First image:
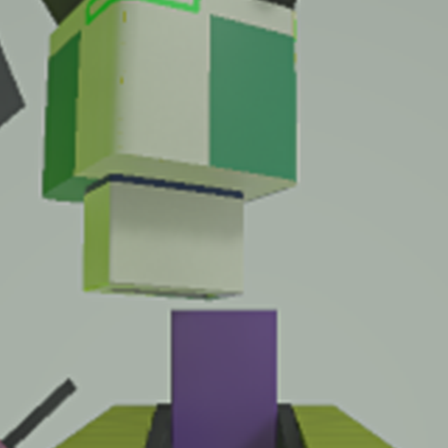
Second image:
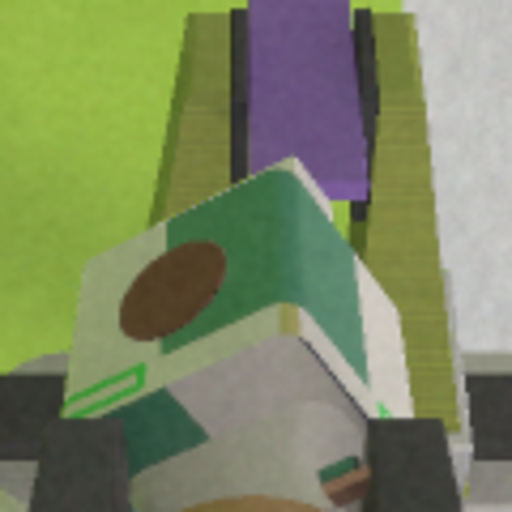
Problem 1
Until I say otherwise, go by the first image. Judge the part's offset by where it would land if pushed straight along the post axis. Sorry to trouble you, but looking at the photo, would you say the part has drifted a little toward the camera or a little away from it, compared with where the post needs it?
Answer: toward
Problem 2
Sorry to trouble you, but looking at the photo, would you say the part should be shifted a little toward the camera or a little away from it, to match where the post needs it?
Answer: away
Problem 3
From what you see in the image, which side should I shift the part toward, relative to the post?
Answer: The right
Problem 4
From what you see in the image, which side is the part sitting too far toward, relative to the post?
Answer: The left
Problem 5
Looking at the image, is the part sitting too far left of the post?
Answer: Yes
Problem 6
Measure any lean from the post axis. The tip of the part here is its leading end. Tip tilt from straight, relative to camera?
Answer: 6° toward the camera.
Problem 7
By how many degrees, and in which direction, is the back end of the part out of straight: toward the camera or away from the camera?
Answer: 6°, away from the camera
